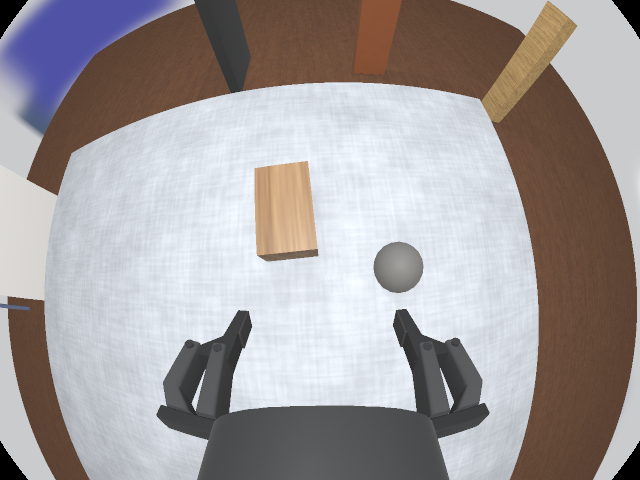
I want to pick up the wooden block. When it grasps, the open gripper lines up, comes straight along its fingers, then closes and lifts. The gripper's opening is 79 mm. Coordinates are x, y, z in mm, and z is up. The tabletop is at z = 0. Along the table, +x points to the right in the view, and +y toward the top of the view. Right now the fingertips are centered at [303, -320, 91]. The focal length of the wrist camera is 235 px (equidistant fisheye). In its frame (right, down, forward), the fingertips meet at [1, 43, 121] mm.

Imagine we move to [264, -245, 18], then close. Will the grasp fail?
No.

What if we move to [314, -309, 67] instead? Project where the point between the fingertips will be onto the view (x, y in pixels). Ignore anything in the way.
[340, 299]

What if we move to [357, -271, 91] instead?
[414, 231]

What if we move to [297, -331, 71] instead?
[313, 334]

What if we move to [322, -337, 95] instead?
[359, 351]

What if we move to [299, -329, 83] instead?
[315, 334]

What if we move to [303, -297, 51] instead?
[322, 281]
